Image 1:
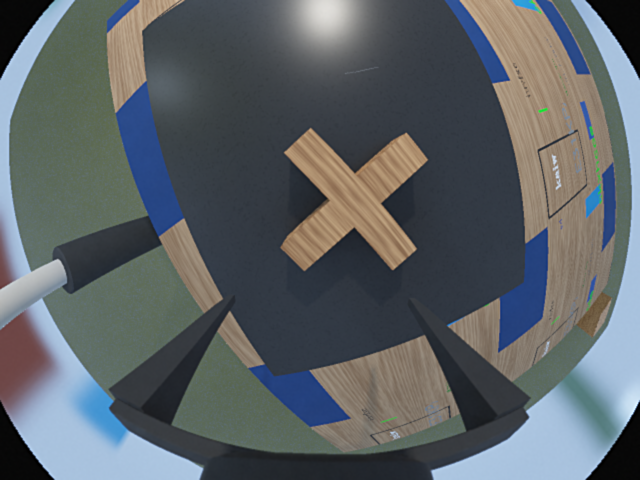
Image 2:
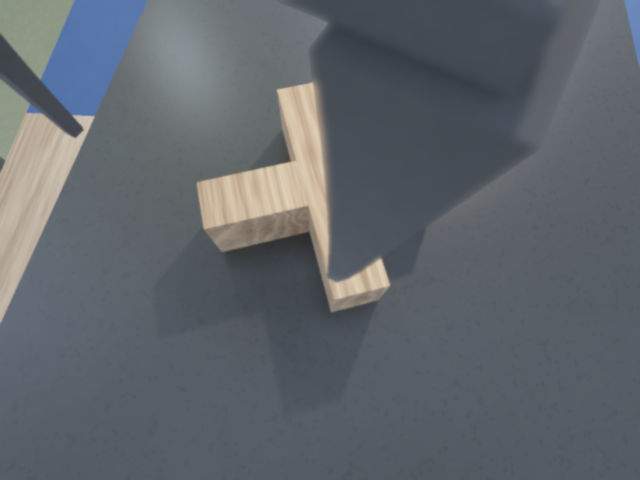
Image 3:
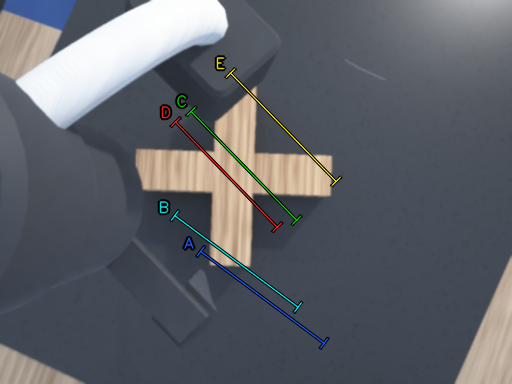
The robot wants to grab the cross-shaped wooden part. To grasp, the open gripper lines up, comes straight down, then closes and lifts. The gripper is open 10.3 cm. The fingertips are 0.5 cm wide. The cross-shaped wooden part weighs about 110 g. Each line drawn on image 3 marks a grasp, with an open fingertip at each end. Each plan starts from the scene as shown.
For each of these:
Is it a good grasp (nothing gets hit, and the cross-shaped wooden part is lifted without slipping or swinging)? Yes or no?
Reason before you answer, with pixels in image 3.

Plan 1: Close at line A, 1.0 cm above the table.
Open fingertips: [200, 251] and [324, 343]
Way in: clear.
The fingers overlap it by 2.3 cm from their tips.
They only catch its edge, so the first finger pushes it aside.
Answer: No

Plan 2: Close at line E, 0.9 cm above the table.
Open fingertips: [230, 73] and [336, 181]
Way in: clear.
The fingers overlap it by 2.3 cm from their tips.
They meet a corner or a slope.
That's too steep for friction to hold.
Answer: No
